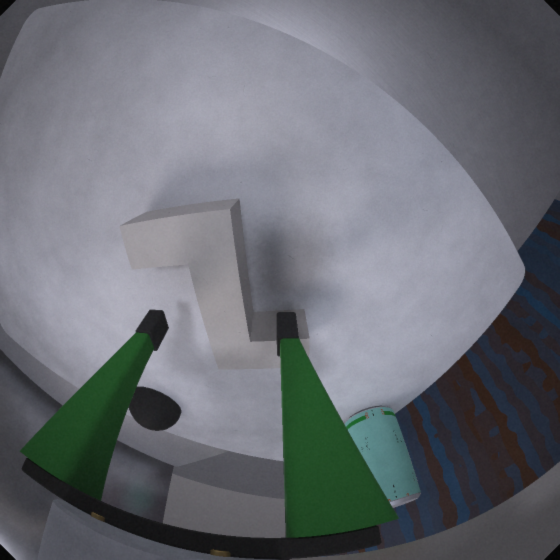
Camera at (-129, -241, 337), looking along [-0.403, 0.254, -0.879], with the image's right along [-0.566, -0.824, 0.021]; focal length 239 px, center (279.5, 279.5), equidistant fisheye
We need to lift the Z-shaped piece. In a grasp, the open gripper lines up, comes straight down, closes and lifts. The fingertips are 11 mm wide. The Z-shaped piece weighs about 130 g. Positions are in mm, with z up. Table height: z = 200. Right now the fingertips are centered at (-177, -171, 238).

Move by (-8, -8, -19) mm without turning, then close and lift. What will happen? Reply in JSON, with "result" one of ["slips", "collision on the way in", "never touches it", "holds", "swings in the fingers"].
{"result": "holds"}
